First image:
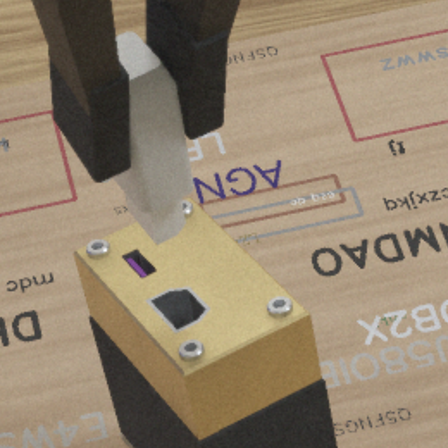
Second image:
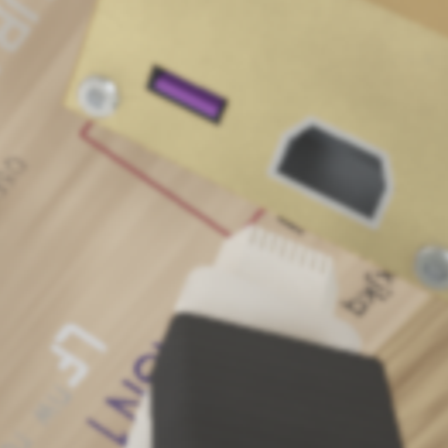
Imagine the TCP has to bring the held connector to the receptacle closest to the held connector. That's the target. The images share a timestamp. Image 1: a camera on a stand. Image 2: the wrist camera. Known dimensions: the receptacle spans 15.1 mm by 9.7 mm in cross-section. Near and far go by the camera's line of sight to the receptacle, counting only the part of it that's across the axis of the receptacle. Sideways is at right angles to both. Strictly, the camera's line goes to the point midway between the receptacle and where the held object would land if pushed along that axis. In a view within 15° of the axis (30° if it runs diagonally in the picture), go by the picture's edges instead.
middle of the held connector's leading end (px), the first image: [159, 220]
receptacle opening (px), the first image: [180, 307]
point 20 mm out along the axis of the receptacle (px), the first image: [165, 246]
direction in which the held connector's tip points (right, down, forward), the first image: [0.11, 0.65, 0.75]
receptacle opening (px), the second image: [334, 168]
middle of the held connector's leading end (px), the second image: [278, 270]
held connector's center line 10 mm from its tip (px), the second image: [265, 321]
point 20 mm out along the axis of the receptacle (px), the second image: [296, 237]
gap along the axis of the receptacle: 0.028 m
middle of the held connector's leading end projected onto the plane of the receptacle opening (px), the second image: [334, 168]
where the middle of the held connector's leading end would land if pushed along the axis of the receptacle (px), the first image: [180, 307]
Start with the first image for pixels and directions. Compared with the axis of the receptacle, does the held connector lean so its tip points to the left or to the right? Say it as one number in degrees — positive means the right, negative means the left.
-1.6
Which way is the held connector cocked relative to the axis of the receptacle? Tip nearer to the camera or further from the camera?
further
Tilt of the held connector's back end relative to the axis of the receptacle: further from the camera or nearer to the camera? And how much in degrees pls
nearer, 8.7°
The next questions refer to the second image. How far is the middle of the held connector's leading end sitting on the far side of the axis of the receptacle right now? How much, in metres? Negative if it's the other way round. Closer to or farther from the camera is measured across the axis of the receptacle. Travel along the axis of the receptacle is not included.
0.000
